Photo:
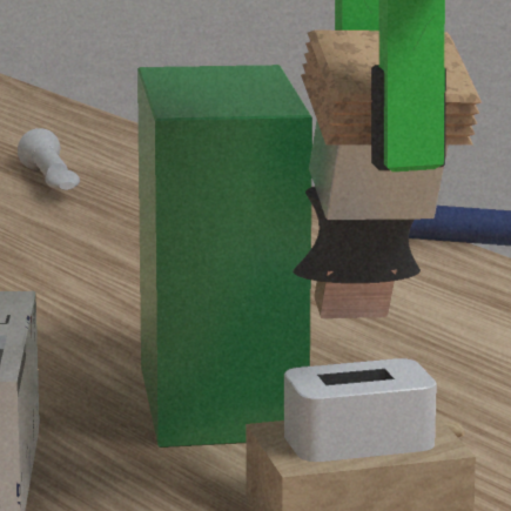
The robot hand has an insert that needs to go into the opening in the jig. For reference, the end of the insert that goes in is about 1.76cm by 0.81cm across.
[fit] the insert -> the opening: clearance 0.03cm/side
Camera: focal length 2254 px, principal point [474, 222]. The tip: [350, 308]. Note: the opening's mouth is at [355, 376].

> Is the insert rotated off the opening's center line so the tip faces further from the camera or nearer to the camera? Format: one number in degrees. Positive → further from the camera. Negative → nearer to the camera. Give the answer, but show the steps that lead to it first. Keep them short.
If it were straight, the insert would be seen about 72° from end-on
It's seen about 53° from end-on
Its rear end leans 72 - 53 = 19° nearer to the camera, so its tip points further from the camera
=> 19

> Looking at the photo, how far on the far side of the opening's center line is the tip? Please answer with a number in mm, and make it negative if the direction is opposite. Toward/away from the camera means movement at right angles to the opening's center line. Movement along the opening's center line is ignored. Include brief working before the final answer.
Tip at [350, 308], opening at [355, 376]
Gap along the axis ≈ 15.2 mm
Pushed straight in, it lands at [349, 365]
Its miss has a component of 11.6 px further from the camera
Scale that way ≈ 1.34 px/mm
Offset = 11.6 / 1.34 = 8.7 mm
=> 8.7

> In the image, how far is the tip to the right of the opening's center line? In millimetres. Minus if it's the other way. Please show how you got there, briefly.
Tip at [350, 308], opening at [355, 376]
Gap along the axis ≈ 15.2 mm
Pushed straight in, it lands at [349, 365]
Its miss has a component of 6.4 px to the left
Scale that way ≈ 3.94 px/mm
Offset = 6.4 / 3.94 = 1.6 mm
=> -1.6

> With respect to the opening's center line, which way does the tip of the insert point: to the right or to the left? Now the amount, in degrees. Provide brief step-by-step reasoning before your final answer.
Tip at [350, 308]
30 mm back along its center line: [367, 212]
If it were straight, that would be at [352, 194]
The difference has a component of 15.6 px to the right
At about 4.03 px/mm, that's 15.6 / 4.03 = 3.9 mm
Its rear end leans asin(3.9 / 30) = 7° that way, so its tip points to the left
=> left, 7°

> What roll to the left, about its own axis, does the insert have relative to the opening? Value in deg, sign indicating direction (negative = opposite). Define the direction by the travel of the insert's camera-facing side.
3

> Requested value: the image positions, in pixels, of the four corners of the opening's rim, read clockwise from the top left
[316, 374], [385, 368], [395, 379], [325, 385]

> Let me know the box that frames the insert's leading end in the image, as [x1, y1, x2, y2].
[315, 298, 385, 318]

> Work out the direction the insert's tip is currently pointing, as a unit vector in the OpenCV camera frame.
[-0.17, 0.81, 0.56]
